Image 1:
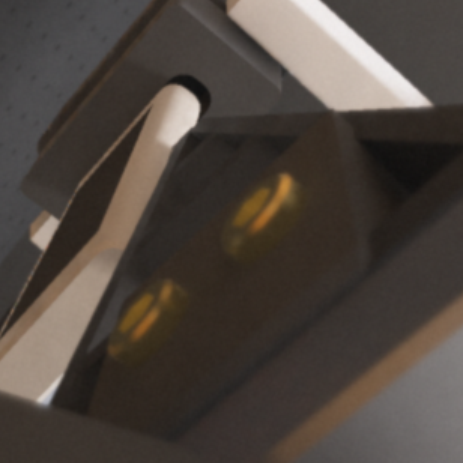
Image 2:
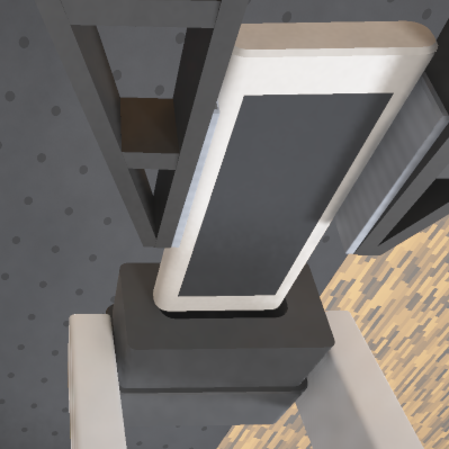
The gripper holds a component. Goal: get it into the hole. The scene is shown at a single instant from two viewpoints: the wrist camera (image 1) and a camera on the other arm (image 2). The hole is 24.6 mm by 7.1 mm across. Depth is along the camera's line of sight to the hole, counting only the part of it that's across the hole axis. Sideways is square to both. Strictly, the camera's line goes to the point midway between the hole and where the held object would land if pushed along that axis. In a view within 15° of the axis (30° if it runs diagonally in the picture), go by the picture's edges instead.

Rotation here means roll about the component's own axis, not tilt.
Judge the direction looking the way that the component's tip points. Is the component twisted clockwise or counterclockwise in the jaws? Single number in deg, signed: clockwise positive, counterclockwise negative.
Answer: -3.6
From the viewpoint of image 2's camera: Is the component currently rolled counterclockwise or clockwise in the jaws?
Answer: Counterclockwise
